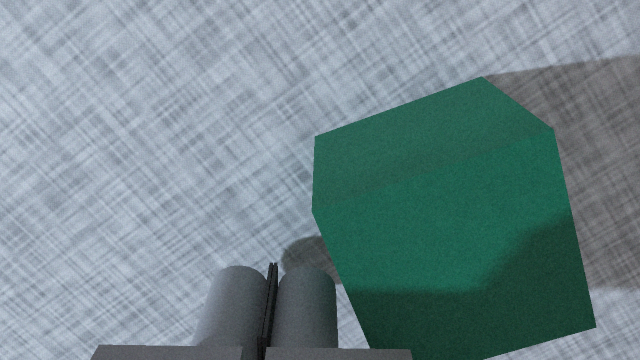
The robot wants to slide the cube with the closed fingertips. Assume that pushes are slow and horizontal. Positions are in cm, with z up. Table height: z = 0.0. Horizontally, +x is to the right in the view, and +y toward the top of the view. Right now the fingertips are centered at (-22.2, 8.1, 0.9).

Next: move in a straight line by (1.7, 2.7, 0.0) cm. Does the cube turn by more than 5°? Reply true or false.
true
